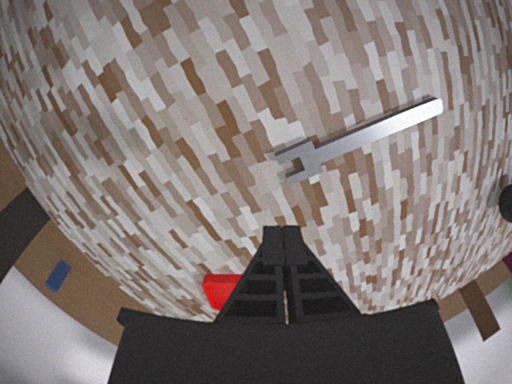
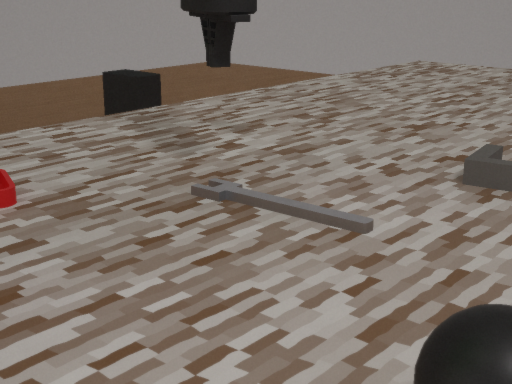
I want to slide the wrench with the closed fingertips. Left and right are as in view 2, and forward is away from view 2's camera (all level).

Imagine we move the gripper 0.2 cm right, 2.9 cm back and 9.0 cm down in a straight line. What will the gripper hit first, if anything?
Nothing
